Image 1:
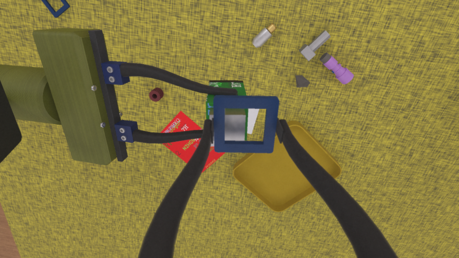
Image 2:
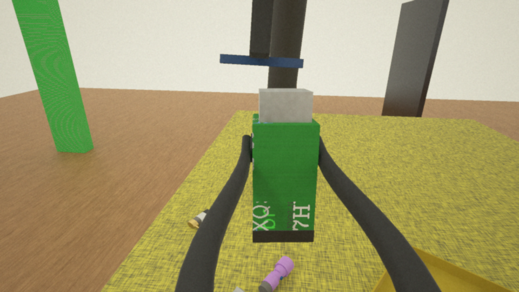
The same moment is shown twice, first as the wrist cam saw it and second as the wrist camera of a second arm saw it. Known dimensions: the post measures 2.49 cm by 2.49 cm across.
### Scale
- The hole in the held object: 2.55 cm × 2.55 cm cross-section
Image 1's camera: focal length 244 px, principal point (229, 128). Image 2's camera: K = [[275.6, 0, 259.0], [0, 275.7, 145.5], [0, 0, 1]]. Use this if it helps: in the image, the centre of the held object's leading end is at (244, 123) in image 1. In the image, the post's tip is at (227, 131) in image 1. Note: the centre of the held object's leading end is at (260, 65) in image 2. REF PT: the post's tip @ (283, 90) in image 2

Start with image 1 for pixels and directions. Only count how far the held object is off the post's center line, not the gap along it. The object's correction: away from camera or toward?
Away from the camera.

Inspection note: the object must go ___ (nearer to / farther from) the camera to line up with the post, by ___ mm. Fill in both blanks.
Farther from, 10 mm

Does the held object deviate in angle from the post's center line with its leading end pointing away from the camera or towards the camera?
towards

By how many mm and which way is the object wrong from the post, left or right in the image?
12 mm right

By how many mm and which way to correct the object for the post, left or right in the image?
12 mm left
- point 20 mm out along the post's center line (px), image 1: (227, 145)
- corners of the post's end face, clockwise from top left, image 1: (209, 114), (245, 115), (244, 146), (210, 146)
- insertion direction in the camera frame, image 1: [-0.02, -0.44, 0.90]
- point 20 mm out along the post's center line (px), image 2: (284, 48)
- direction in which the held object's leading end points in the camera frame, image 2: [-0.06, 0.95, 0.30]
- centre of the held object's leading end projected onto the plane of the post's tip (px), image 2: (260, 88)
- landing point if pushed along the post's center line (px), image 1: (243, 116)

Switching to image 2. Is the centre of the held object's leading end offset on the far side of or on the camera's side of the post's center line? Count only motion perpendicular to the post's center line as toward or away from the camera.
far side

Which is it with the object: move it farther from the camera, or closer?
Move it closer to the camera, 10 mm.

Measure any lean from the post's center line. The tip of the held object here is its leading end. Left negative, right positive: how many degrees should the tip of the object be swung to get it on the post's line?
3.4°

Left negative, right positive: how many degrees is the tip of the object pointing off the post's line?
-3.4°

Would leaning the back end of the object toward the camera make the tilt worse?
Yes
